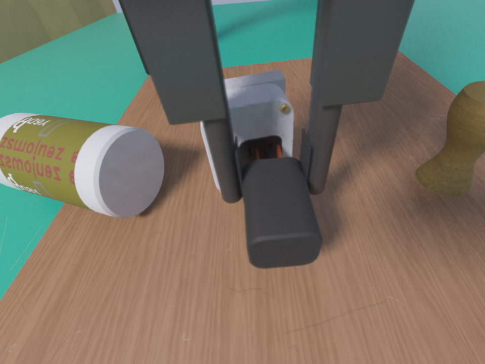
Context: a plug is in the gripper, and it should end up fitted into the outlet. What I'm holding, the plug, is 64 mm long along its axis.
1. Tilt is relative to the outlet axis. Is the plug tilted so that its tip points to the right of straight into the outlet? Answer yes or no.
yes
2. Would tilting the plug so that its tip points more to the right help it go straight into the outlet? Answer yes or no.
no
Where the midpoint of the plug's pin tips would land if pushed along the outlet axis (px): (267, 155)
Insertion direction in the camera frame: [-0.15, -0.70, 0.70]
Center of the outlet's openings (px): (261, 156)
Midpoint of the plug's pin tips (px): (267, 156)
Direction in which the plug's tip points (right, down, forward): [-0.04, -0.73, 0.68]
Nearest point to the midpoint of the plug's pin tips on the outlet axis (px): (261, 157)
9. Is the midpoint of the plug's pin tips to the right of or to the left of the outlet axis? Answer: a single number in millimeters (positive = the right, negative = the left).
3.8
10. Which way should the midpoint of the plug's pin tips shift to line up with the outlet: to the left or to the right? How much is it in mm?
3.8 mm left
